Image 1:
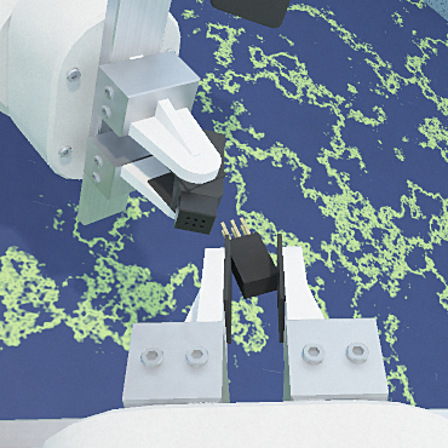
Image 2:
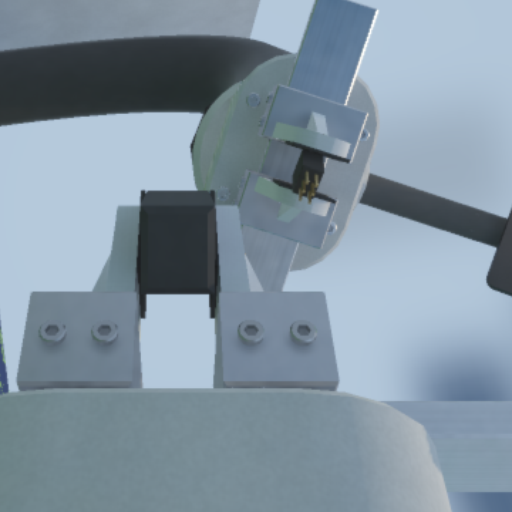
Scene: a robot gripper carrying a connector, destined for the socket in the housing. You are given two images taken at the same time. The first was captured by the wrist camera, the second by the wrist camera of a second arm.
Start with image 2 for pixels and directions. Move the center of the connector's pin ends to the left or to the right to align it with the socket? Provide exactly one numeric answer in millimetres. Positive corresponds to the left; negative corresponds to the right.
+34.1
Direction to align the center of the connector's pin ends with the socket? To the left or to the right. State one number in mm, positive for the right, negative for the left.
-34.1
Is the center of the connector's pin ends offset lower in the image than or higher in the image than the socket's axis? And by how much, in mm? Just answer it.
higher, 3.5 mm
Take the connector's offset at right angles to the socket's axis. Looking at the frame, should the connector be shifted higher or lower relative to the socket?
Lower
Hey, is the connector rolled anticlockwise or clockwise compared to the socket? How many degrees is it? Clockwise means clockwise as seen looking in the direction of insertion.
anticlockwise, 18 degrees
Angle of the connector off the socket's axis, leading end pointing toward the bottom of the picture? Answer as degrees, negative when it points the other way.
+17
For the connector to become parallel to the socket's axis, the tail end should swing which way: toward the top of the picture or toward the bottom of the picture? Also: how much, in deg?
down, 17 degrees
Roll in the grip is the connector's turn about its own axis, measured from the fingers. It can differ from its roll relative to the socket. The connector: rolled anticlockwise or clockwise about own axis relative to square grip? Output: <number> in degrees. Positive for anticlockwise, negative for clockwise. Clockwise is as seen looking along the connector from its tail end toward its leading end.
+1
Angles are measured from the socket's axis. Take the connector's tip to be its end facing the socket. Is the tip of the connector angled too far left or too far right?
Too far left
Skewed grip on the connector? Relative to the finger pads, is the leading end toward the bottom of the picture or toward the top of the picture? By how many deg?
down, 19 degrees
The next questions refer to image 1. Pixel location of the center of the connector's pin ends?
[232, 224]
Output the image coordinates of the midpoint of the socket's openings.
[195, 222]
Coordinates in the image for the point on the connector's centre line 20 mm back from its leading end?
[258, 279]
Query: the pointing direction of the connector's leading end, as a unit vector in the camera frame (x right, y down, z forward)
[-0.35, -0.67, 0.65]
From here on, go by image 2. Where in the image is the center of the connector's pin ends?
[308, 192]
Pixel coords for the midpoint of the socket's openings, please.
[177, 220]
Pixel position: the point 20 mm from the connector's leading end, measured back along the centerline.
[307, 166]
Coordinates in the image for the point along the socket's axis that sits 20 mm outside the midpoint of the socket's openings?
[177, 210]
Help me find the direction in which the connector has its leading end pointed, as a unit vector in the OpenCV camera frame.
[-0.15, 0.39, -0.91]
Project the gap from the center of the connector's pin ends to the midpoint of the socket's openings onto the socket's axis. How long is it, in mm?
30.6 mm
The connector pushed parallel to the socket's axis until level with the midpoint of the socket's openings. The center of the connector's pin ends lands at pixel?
[332, 204]
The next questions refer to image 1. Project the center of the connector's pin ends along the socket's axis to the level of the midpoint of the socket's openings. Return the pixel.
[233, 147]
